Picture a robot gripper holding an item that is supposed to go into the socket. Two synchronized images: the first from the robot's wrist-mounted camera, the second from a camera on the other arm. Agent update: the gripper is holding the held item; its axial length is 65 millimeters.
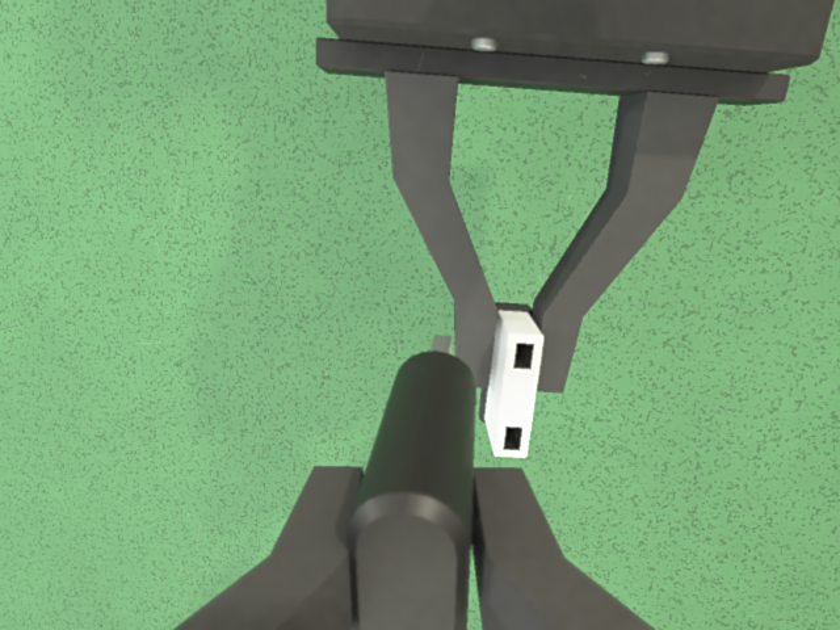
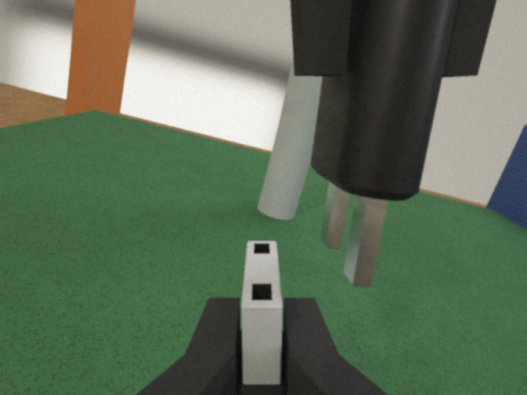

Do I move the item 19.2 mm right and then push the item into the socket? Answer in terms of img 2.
No. That move goes the wrong way. Tilt the item's back end 6° left and 6° closer to the camera, pivoting on its leading end. Turn it 4° clockwise, as seen from its back end. Shift the item 19.2 mm left. Then guide it straight in.
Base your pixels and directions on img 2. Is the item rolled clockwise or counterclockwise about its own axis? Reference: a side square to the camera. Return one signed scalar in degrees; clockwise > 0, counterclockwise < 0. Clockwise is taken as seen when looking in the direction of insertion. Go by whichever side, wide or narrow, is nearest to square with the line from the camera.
-20
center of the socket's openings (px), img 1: (518, 398)
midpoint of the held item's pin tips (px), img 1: (441, 389)
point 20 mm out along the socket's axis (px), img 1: (534, 438)
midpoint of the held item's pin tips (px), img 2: (341, 260)
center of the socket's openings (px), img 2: (261, 267)
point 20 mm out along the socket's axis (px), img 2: (261, 190)
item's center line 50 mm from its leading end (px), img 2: (378, 38)
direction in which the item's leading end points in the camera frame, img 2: [-0.11, 0.97, 0.20]
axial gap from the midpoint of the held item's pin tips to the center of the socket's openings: 3.1 mm
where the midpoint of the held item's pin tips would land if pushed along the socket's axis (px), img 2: (340, 272)
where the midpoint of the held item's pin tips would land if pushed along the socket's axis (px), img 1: (441, 383)
